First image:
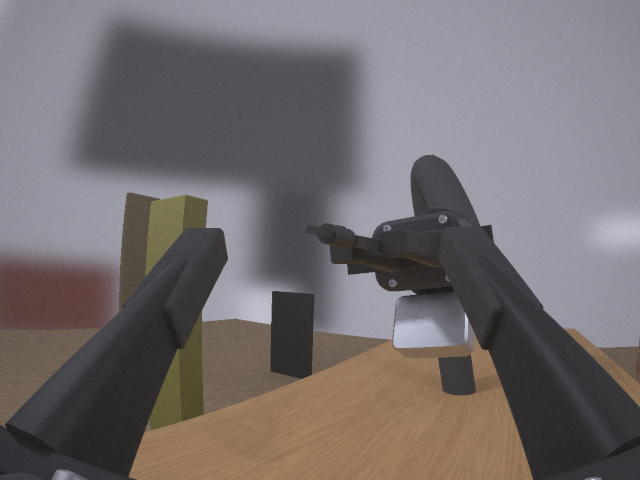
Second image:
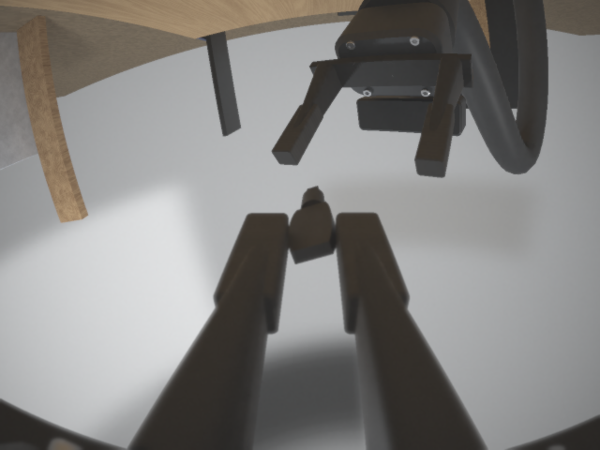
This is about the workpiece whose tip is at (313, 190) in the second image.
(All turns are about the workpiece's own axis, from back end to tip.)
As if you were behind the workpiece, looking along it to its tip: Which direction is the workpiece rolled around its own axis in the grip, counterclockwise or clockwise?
counterclockwise
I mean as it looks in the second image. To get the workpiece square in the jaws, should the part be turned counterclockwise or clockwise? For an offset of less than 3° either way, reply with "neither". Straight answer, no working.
clockwise
